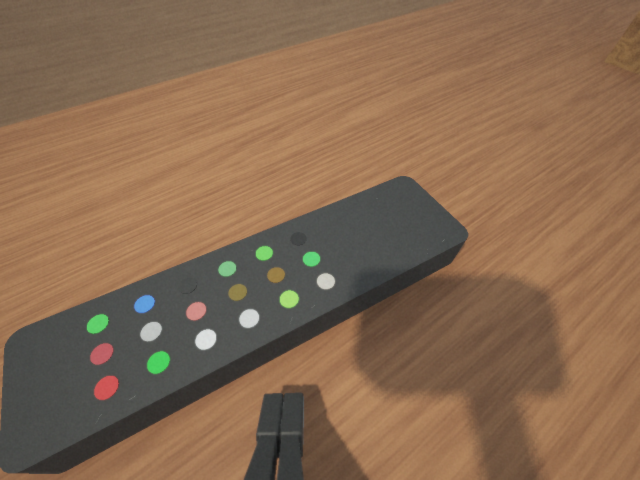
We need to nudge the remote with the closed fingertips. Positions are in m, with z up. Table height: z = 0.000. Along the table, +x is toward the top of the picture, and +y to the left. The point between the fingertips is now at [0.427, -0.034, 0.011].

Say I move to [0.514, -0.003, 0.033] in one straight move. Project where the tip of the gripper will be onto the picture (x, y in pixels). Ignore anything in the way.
[223, 176]

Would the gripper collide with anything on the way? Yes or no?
Yes
